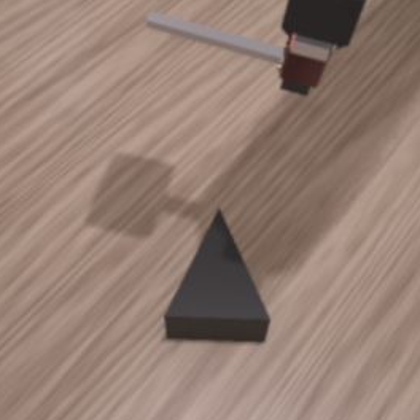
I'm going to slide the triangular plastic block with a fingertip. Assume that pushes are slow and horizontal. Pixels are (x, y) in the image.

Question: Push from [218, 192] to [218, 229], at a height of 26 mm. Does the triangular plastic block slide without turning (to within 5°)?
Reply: Yes.

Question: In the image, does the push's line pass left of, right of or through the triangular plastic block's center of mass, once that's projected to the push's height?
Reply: Through it

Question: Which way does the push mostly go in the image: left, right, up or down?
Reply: down
